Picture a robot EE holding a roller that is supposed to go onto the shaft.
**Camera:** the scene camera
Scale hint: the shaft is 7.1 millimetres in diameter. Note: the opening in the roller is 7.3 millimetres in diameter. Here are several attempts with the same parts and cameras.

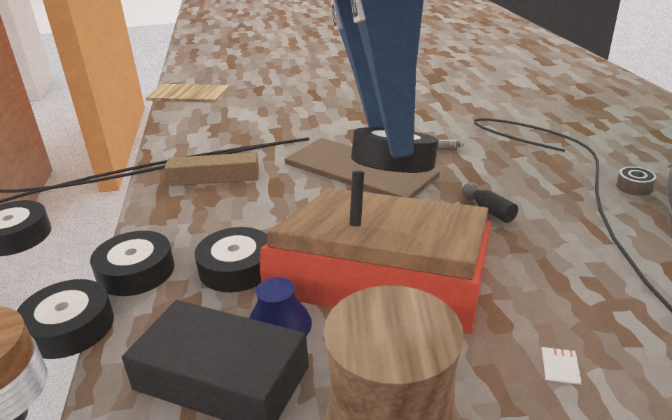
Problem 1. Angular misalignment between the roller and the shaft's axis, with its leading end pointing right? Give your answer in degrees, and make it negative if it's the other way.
-3
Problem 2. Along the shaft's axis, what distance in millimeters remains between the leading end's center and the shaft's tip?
7.6 mm

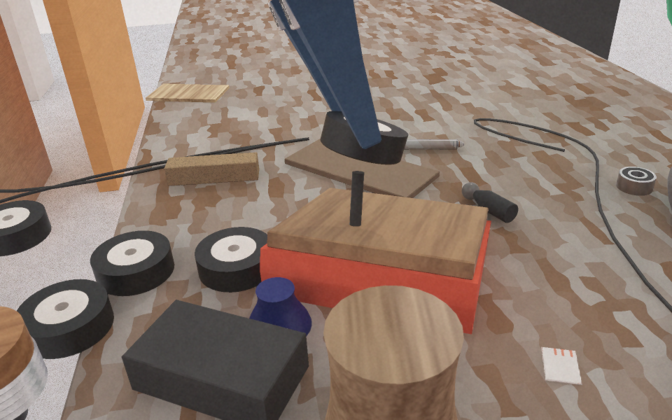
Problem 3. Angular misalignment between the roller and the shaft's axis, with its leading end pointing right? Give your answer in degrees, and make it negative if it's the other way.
-12
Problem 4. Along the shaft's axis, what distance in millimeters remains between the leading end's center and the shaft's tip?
13.1 mm
